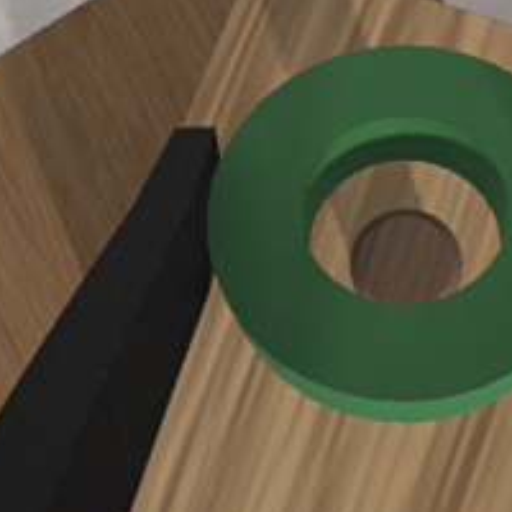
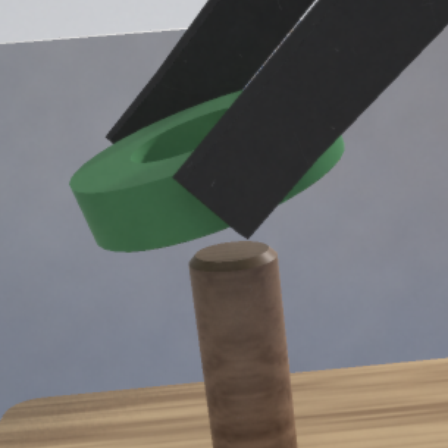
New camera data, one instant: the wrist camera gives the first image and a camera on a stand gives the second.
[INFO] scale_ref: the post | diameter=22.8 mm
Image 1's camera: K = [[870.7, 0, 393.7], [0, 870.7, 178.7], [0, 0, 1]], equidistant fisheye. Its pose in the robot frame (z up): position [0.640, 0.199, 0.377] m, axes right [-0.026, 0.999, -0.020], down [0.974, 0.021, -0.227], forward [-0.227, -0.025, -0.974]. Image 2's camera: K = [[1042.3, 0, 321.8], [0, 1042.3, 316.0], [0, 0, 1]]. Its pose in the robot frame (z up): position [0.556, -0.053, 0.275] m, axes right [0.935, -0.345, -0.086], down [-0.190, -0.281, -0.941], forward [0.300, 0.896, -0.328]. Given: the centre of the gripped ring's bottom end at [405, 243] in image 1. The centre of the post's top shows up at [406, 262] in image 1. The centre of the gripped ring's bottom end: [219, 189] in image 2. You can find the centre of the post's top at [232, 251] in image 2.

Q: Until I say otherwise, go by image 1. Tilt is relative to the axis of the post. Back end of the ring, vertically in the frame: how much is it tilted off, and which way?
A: 15°, up
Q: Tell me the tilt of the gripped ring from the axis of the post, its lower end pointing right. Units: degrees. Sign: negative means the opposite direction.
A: 0
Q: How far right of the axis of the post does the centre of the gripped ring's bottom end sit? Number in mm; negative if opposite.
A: 0
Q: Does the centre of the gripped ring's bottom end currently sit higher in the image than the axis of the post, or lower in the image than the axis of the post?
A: higher
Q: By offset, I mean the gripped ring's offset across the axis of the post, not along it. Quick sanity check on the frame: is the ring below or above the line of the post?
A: Above
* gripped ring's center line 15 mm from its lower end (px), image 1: [404, 206]
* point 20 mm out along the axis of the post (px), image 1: [405, 247]
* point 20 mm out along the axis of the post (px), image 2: [222, 173]
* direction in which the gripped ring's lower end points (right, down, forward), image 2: [0.33, 0.86, 0.40]
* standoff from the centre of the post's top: 16 mm
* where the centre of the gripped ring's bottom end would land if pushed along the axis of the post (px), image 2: [227, 252]
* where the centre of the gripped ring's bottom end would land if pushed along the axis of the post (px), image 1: [405, 256]
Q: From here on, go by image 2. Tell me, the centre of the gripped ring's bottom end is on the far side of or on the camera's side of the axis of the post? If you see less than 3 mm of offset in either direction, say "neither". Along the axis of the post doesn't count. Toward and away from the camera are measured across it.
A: neither
